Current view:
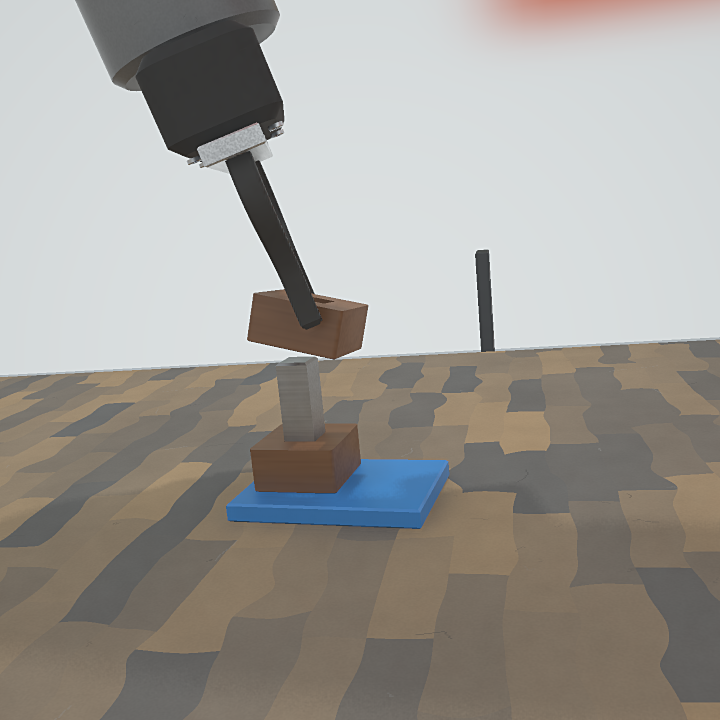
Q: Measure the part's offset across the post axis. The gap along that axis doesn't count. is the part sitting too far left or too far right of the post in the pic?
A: too far right
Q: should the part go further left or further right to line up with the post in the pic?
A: further left
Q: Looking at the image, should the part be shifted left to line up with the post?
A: Yes
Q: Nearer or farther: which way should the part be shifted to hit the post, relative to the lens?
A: Farther
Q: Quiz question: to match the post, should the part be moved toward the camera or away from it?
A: Away from it
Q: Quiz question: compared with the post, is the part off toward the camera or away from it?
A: Toward it
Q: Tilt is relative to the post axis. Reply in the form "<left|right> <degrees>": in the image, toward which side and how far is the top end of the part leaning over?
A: right 15
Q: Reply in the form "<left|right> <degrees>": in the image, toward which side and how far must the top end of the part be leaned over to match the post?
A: left 15
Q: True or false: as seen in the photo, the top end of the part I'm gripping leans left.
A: False
